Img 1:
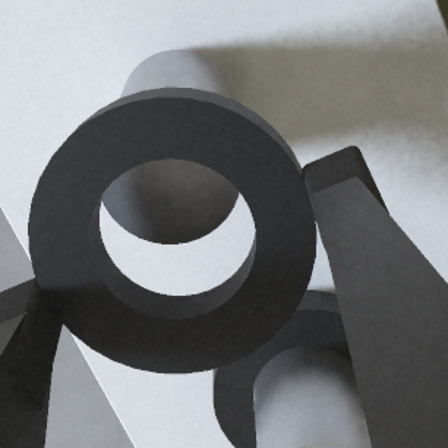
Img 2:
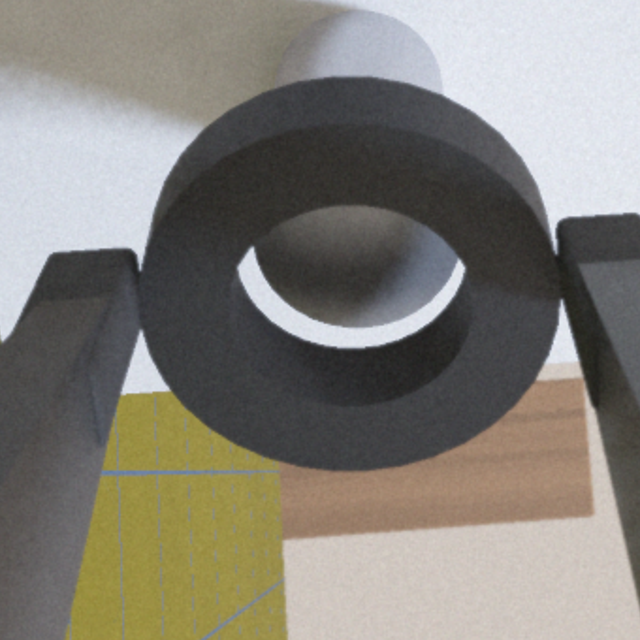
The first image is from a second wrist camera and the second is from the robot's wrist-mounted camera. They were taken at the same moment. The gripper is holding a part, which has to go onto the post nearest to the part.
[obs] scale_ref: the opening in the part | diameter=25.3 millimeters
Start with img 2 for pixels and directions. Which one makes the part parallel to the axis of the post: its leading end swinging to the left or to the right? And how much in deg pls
0°

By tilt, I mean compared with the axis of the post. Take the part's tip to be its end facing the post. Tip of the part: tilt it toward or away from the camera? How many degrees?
Away, 6°

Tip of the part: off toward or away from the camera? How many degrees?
Toward, 6°

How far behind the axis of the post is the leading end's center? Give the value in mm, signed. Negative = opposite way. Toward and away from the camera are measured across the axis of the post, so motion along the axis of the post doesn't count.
-3.8

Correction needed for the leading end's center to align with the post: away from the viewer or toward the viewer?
Away

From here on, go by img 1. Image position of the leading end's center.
(177, 221)

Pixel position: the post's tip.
(169, 177)

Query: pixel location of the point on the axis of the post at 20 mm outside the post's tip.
(163, 219)

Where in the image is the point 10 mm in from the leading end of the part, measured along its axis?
(173, 239)

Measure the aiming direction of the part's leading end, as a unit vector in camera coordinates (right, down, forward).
[-0.01, -0.26, 0.97]

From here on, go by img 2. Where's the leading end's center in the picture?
(352, 254)

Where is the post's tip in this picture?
(357, 237)

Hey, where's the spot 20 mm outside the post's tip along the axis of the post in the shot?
(356, 320)

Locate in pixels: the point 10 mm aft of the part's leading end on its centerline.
(351, 306)

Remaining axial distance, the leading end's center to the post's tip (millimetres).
12.2 mm

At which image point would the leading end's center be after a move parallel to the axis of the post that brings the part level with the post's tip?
(352, 207)

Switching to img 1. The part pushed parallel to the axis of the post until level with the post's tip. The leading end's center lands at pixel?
(180, 196)

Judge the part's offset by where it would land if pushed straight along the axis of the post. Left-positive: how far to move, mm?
2.2 mm

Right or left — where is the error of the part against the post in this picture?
Right

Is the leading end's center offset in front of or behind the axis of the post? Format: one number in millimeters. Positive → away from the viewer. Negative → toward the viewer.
+3.2
